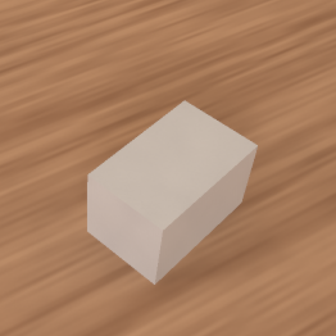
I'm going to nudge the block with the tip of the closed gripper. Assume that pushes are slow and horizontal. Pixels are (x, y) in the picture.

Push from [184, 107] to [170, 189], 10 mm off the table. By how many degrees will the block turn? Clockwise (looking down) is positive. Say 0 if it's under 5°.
0
